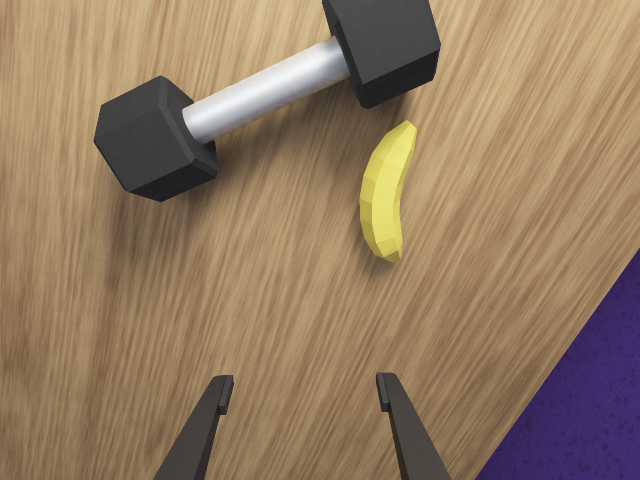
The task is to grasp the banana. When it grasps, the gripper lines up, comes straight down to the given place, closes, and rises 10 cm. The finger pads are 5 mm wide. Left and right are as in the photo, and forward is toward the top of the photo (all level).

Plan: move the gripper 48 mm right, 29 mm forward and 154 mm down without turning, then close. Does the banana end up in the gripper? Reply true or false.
true

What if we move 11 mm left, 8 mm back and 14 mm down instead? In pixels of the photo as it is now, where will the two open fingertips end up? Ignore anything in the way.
[216, 370] and [345, 368]

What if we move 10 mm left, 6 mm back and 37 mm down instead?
[228, 334] and [344, 333]

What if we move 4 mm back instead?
[234, 386] and [375, 383]

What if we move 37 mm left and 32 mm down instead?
[166, 331] and [287, 330]
